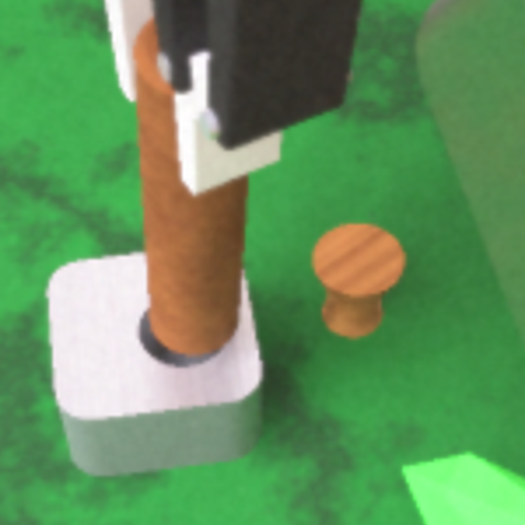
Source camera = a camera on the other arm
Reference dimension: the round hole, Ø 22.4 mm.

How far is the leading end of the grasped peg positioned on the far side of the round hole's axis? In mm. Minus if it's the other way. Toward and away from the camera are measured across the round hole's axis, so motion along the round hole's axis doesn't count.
1.0
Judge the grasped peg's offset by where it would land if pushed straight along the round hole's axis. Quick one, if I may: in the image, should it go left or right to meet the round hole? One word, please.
left
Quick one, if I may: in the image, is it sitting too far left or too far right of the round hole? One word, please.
right
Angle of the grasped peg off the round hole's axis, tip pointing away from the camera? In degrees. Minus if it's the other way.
5.0
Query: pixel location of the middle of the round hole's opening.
[183, 329]
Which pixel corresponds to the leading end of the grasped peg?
[194, 320]
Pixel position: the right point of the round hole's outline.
[229, 325]
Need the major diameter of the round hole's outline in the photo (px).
91
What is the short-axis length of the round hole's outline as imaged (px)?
74
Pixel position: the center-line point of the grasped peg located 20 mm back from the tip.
[194, 273]
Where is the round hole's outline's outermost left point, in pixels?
[138, 332]
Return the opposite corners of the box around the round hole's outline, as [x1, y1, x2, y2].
[138, 292, 229, 367]
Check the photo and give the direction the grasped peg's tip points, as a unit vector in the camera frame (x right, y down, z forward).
[0.01, 0.40, 0.92]
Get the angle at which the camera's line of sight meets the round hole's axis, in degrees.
36.4
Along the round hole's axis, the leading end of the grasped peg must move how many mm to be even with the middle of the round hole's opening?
1.9 mm
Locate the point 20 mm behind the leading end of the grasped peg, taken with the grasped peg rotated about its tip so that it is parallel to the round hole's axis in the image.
[190, 267]
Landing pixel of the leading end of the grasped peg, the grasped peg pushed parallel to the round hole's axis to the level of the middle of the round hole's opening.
[194, 324]
